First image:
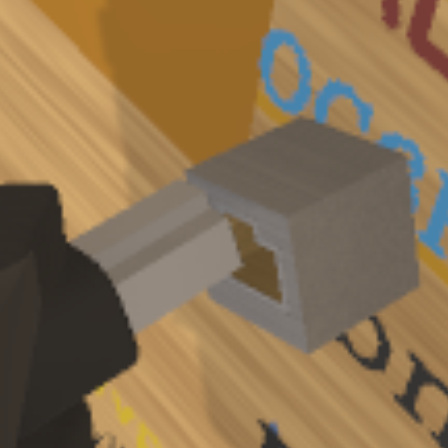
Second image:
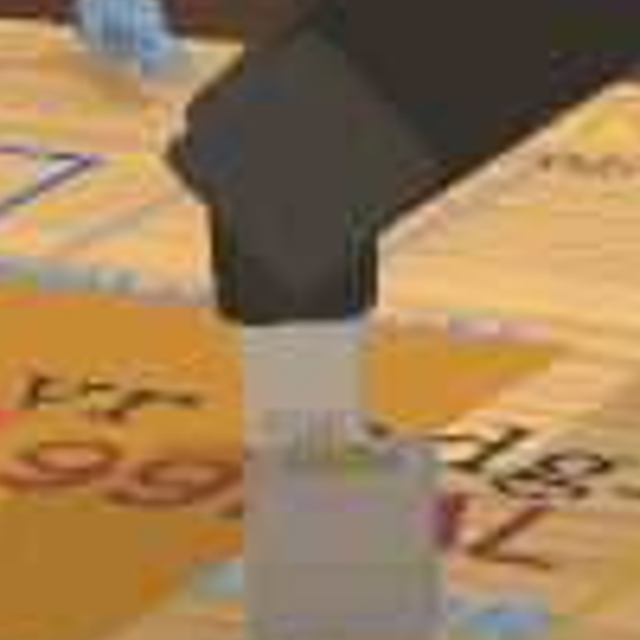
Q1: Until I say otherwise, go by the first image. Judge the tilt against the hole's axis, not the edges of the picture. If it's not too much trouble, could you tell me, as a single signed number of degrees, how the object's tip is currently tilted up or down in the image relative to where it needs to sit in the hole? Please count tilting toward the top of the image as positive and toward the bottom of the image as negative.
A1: +4°

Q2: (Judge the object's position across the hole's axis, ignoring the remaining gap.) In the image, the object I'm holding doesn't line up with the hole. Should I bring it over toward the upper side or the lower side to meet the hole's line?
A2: lower

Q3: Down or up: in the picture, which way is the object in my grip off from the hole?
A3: up

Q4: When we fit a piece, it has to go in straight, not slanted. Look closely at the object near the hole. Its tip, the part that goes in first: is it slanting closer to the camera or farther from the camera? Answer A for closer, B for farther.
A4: A
